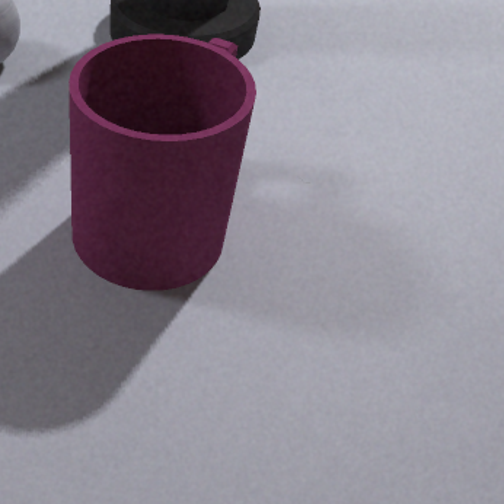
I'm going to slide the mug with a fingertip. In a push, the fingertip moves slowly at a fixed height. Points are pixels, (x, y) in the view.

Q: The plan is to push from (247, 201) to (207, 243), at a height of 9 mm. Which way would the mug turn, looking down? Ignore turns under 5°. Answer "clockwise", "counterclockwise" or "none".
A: clockwise
